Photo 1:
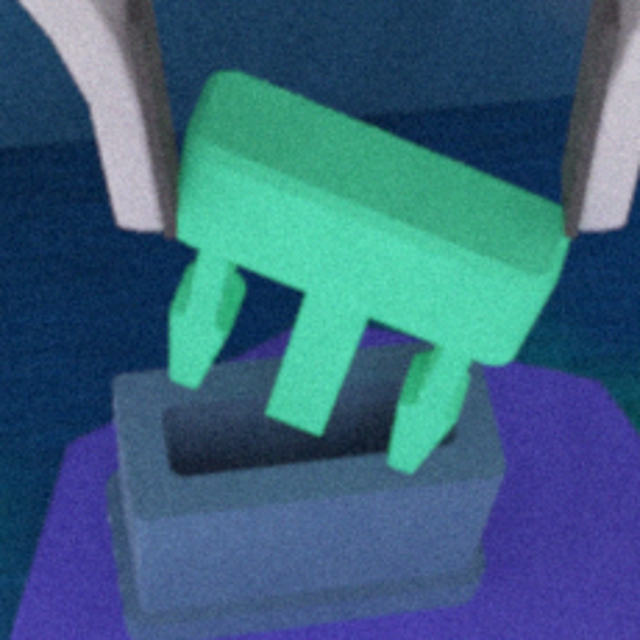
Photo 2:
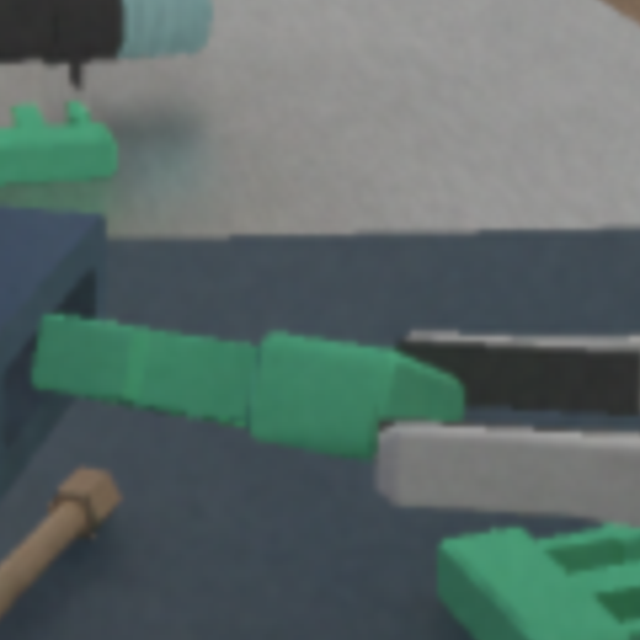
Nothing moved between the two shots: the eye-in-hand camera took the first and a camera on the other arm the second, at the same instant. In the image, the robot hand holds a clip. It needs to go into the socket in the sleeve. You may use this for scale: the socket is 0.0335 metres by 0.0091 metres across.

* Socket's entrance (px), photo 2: (52, 352)
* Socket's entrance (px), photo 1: (310, 426)
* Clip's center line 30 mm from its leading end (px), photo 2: (348, 405)
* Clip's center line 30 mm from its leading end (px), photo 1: (364, 233)
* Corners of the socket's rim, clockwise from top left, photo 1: (158, 407), (444, 374), (460, 444), (170, 479)
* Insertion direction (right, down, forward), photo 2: [-0.97, -0.08, 0.22]
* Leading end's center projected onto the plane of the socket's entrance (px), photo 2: (55, 359)
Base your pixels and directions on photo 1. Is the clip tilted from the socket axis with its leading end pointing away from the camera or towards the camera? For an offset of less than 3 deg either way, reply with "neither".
neither
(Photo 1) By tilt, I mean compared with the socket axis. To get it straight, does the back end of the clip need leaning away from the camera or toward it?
Toward the camera
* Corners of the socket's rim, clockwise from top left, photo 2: (94, 261), (96, 333), (4, 454), (1, 373)
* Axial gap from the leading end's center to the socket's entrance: 3.9 mm
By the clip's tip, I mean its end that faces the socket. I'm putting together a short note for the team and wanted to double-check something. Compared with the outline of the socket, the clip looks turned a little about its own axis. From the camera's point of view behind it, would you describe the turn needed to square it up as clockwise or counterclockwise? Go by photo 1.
Counterclockwise
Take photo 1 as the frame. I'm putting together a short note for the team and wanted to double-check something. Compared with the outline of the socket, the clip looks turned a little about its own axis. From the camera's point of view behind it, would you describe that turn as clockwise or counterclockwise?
Clockwise
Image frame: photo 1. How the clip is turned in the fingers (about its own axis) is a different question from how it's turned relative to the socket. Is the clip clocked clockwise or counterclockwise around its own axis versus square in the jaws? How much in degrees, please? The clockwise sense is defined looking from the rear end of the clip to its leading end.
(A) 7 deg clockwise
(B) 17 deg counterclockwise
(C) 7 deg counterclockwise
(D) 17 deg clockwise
D
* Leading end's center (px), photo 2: (88, 362)
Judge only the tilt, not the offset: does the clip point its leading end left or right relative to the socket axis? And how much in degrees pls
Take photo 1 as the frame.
Left, 7 deg
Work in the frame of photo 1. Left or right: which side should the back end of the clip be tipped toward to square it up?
Left
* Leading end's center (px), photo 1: (302, 399)
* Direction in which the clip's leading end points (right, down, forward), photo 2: [-0.93, -0.13, 0.34]
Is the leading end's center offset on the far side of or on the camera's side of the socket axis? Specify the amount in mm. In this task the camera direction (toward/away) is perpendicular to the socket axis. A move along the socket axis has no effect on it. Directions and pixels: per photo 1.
Far side, 1.0 mm
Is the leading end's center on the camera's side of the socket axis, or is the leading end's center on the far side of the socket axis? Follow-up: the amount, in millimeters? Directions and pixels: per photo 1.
Far side, 1.0 mm
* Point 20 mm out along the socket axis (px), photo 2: (228, 369)
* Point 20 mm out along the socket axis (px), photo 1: (323, 328)
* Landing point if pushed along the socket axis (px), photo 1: (300, 417)
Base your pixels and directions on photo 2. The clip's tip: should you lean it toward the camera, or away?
toward
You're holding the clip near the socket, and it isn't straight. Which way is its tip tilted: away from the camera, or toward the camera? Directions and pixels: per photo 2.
away
